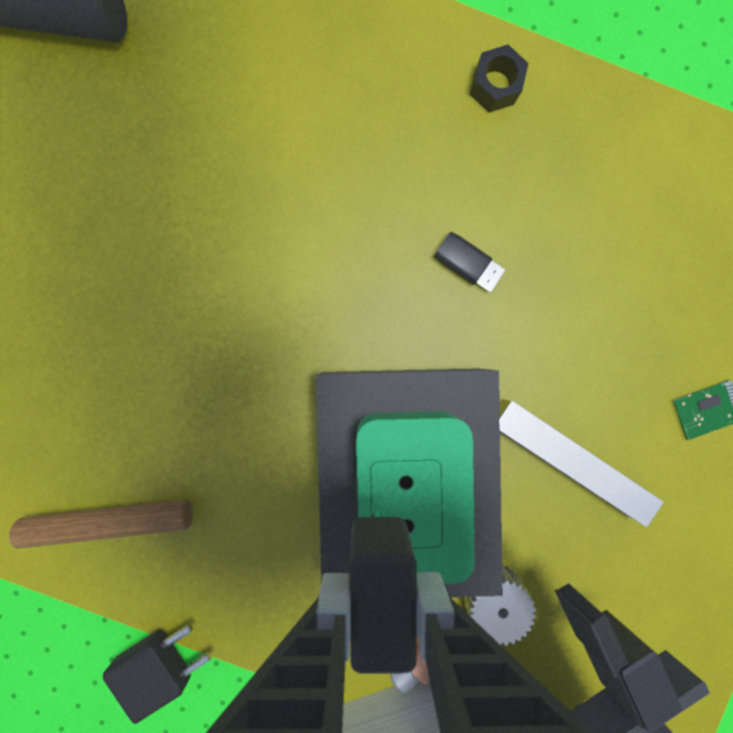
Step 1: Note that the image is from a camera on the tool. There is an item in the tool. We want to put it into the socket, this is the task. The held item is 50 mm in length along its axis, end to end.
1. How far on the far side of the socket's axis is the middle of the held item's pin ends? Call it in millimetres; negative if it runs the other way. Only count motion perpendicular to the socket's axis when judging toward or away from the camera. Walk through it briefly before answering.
Leading end at (377, 541), socket at (406, 504)
Gap along the axis ≈ 20.9 mm
Pushed straight in, it lands at (375, 520)
Its miss has a component of 10.3 px away from the camera
Scale that way ≈ 2.3 px/mm
Offset = 10.3 / 2.3 = 4.5 mm
So: 4.5
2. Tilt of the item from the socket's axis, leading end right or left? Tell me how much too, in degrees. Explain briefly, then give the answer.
Leading end at (377, 541)
50 mm back along its center line: (383, 617)
If it were straight, that would be at (383, 617)
The difference has a component of 0.7 px right
At about 3.69 px/mm, that's 0.7 / 3.69 = 0.2 mm
Its back end leans asin(0.2 / 50) = 0° that way
So: 0 deg
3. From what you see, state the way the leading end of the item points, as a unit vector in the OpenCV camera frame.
[-0.01, -0.02, 1.00]
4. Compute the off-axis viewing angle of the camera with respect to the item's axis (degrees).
23 deg
